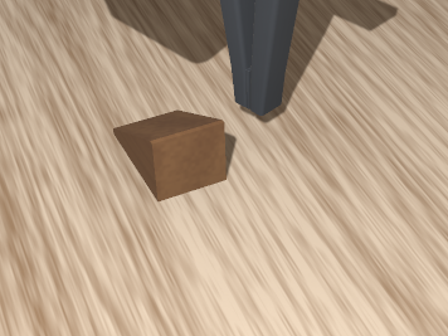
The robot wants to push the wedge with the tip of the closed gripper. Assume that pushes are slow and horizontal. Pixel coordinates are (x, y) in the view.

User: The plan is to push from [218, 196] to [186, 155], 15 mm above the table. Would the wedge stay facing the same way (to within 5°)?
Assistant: Yes
